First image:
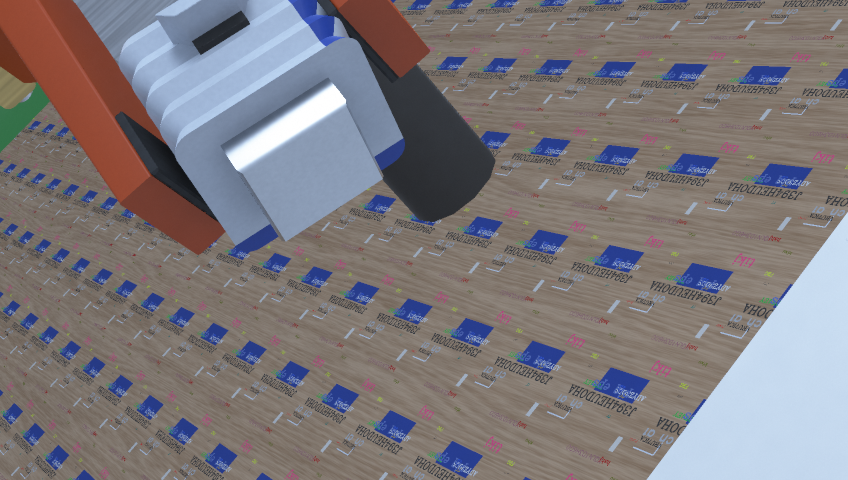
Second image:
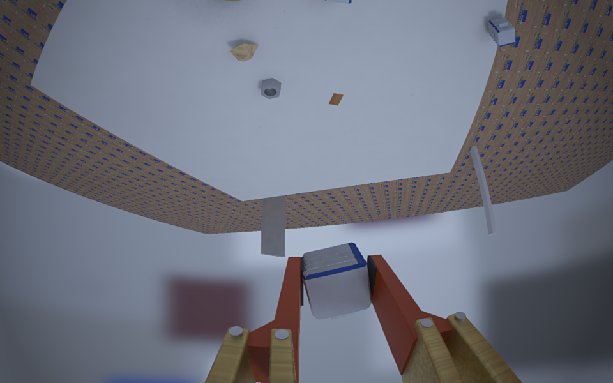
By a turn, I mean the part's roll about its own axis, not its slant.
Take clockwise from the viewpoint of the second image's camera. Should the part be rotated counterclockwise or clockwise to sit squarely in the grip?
Clockwise
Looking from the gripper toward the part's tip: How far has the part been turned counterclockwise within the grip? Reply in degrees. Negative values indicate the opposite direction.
13
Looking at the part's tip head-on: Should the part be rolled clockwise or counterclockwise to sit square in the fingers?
Counterclockwise
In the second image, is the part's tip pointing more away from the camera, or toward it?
Away
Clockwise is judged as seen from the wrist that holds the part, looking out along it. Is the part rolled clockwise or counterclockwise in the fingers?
Counterclockwise
